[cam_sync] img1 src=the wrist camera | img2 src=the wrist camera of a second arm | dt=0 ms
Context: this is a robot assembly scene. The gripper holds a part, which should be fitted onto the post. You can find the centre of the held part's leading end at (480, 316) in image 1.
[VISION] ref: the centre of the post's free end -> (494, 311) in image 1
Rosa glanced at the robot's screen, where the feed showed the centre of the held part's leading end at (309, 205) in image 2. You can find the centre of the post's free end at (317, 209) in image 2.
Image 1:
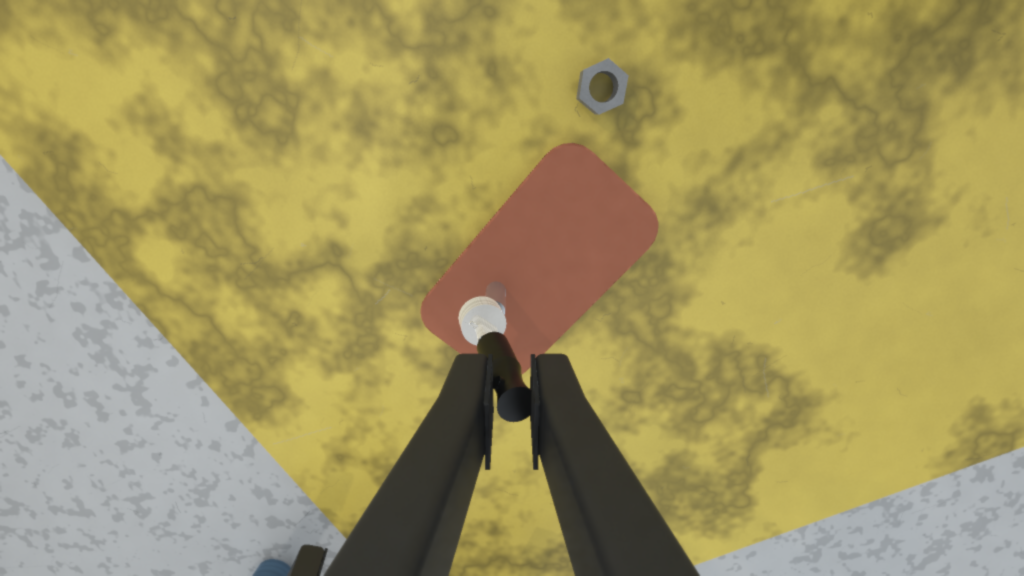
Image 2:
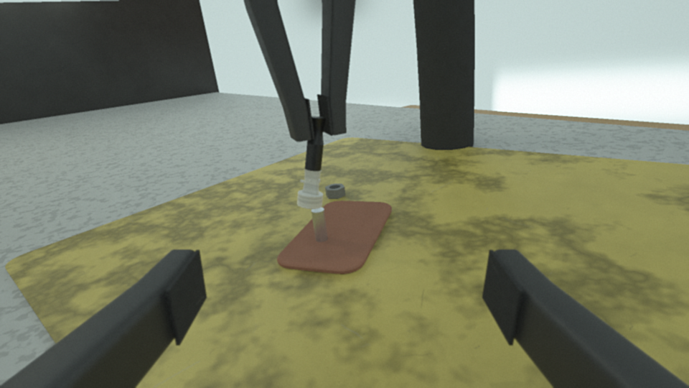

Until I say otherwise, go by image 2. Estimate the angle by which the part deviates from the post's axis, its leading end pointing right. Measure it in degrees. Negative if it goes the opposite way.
-13
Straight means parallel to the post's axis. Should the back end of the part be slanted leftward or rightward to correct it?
It should be slanted leftward.
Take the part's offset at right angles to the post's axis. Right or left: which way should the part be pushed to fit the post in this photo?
It should be pushed to the right.
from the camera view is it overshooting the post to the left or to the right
to the left
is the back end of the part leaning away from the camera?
yes
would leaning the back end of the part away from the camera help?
no
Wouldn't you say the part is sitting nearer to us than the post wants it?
Yes
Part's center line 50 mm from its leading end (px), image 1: (511, 390)
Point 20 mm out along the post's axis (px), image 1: (492, 334)
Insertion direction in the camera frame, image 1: [0.00, -0.35, 0.94]
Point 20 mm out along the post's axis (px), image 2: (313, 181)
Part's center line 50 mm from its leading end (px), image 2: (316, 127)
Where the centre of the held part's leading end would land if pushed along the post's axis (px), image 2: (310, 211)
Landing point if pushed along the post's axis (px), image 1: (481, 311)
